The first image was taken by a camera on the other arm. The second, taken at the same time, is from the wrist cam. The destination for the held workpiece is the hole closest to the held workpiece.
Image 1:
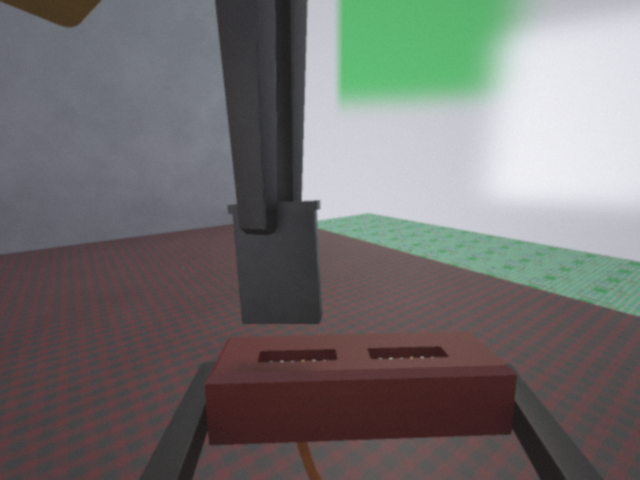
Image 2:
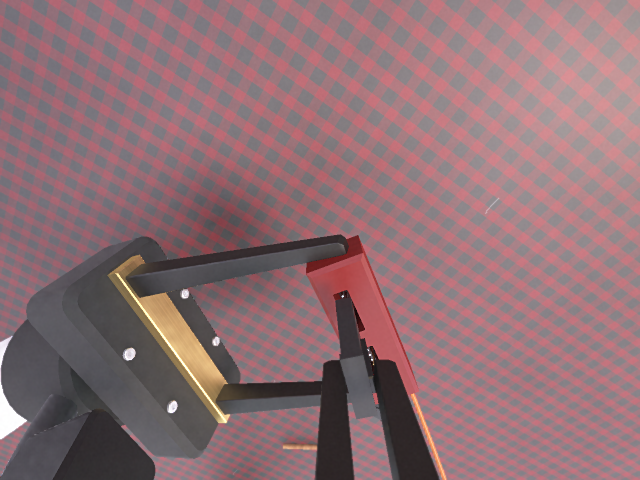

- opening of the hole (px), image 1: (297, 355)
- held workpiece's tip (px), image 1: (282, 320)
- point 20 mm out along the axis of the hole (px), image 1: (295, 272)
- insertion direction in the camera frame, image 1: [0.01, 0.99, 0.17]
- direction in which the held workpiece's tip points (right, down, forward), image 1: [0.05, 0.99, 0.14]
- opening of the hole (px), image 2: (349, 312)
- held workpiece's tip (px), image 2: (348, 321)
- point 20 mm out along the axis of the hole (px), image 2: (355, 355)
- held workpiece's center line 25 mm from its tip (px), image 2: (358, 382)
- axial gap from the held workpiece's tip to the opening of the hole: 0.0087 m
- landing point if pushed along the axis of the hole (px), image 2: (346, 305)
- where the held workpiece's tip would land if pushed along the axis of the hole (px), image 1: (283, 355)

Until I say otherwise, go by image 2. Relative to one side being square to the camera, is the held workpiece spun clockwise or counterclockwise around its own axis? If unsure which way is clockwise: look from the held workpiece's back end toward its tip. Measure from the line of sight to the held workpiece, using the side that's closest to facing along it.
counterclockwise

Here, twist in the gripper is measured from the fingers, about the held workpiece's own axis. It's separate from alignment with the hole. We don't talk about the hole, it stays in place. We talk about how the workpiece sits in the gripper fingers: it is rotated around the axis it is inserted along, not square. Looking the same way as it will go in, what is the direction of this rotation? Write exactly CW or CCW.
CCW

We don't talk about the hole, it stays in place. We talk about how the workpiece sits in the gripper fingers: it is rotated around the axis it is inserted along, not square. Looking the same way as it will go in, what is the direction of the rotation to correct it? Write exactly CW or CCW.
CW

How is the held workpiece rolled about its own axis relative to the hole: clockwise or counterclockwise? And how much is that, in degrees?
clockwise, 9°

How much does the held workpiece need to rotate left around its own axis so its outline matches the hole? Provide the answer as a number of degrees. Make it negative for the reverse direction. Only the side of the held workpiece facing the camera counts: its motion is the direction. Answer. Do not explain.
9

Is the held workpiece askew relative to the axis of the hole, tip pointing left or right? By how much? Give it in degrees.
left, 1°

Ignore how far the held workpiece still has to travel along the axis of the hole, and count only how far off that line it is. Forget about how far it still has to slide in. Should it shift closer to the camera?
No

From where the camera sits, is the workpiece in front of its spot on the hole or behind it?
in front

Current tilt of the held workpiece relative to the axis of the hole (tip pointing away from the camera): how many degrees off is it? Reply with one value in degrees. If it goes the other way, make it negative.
3

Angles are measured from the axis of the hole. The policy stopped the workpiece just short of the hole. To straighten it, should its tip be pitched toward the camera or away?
Its tip should be pitched toward the camera.
